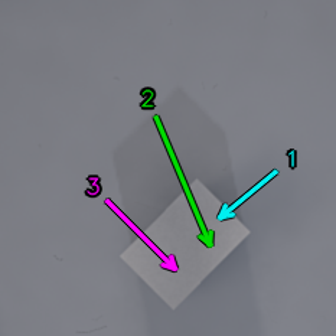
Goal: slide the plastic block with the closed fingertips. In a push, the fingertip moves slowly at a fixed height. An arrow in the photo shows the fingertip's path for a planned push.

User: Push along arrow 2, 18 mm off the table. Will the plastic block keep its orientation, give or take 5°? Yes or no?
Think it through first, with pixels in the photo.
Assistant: The push goes from (156, 117) to (210, 244).
In the photo, it goes mostly down.
The center of mass is at (187, 245).
The push's line passes right of the center of mass.
Pushing down, right of the center of mass, turns it clockwise.
Answer: No
